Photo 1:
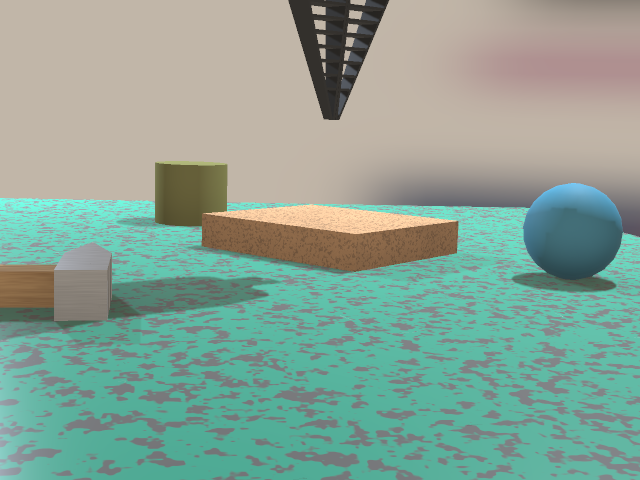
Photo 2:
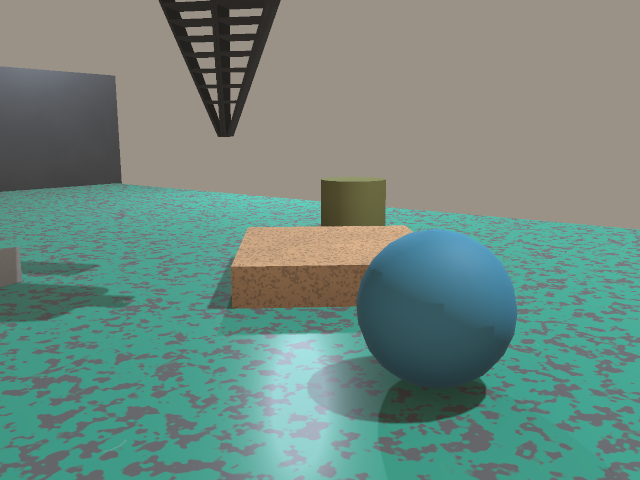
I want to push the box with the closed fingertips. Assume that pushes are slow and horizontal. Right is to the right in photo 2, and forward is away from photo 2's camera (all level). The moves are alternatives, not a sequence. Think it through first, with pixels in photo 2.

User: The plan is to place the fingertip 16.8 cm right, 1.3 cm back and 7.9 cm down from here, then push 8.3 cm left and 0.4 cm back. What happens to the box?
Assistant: Center of mass: [333, 259]
Path: [513, 272] to [373, 274]
Looking along the push, its line passes 7.3 cm left of the center of mass.
Pushing on the left turns it clockwise.
Answer: It slides, and turns clockwise by about 20° (seen from above).

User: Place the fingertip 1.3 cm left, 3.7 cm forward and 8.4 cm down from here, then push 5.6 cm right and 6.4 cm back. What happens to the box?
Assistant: Center of mass: [333, 259]
Path: [218, 263] to [298, 287]
Looking along the push, its line passes 7.0 cm right of the center of mass.
Pushing on the right turns it counterclockwise.
Answer: It slides, and turns counterclockwise by about 25° (seen from above).

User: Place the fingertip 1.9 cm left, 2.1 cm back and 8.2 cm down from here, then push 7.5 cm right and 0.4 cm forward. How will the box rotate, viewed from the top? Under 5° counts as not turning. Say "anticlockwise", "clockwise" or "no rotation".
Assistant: Center of mass: [333, 259]
Path: [191, 282] to [322, 280]
Looking along the push, its line passes 7.1 cm right of the center of mass.
Pushing on the right turns it counterclockwise.
Answer: anticlockwise

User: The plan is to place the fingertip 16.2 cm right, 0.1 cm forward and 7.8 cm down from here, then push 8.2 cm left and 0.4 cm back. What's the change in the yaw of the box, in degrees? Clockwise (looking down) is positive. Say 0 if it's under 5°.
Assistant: Center of mass: [333, 259]
Path: [495, 265] to [361, 266]
Looking along the push, its line passes 5.8 cm left of the center of mass.
Pushing on the left turns it clockwise.
Answer: 24

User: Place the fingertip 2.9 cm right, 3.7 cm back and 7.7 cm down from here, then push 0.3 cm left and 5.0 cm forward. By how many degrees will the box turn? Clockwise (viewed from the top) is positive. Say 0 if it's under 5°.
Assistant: Center of mass: [333, 259]
Path: [272, 280] to [274, 261]
Looking along the push, its line passes 4.0 cm left of the center of mass.
Pushing on the left turns it clockwise.
Answer: 12
